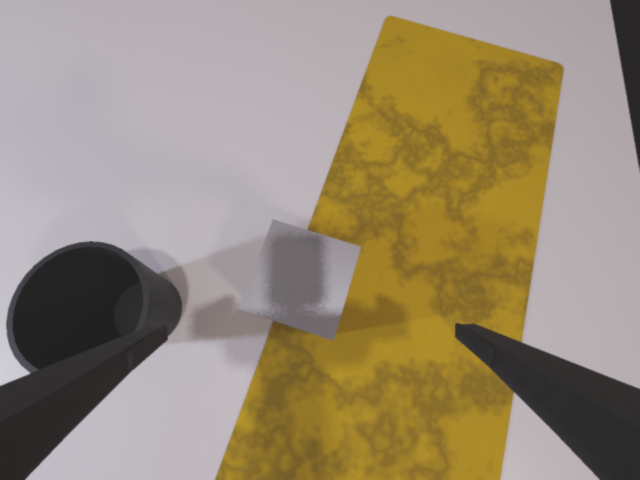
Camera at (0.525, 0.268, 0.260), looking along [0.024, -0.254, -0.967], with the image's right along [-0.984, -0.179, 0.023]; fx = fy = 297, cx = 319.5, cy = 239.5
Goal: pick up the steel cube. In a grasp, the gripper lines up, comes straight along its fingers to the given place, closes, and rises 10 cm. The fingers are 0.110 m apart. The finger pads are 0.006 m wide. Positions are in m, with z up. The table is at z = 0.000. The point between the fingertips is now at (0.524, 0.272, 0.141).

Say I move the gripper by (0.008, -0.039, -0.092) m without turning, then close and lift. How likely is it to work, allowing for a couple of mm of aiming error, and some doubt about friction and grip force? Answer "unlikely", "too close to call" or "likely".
too close to call
